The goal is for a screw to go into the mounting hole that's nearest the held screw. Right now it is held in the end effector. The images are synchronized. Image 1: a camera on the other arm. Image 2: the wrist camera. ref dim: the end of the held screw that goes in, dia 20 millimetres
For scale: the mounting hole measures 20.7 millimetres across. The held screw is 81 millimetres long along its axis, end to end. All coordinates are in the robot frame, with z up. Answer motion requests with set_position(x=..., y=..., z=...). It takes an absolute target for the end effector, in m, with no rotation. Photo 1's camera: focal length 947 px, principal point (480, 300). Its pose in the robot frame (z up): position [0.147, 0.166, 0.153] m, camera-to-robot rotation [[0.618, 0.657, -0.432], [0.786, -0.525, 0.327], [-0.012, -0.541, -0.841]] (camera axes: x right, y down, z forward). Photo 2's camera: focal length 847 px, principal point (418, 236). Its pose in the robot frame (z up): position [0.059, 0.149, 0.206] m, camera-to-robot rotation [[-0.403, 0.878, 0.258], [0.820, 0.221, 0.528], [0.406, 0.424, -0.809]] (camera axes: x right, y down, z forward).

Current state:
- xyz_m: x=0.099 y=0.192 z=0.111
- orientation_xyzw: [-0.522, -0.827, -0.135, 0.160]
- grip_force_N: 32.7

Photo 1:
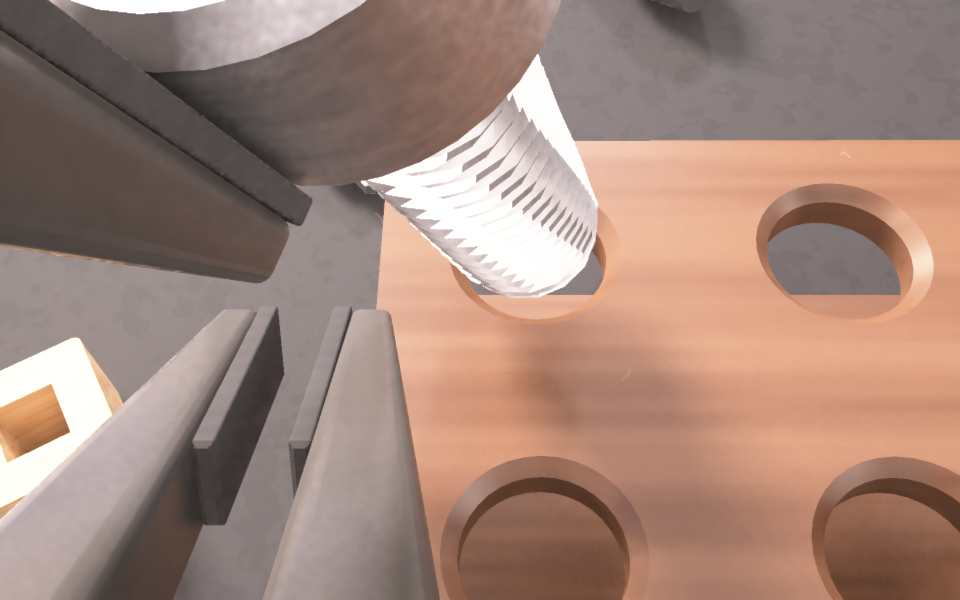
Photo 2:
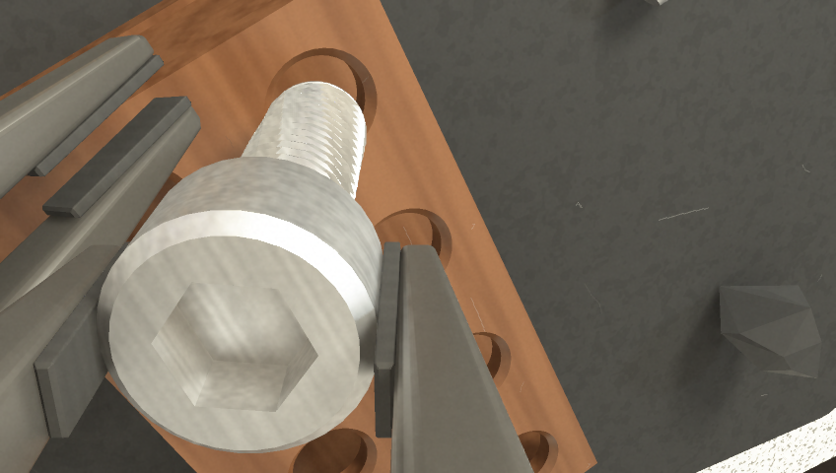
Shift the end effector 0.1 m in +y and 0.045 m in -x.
set_position(x=0.054, y=0.292, z=0.111)
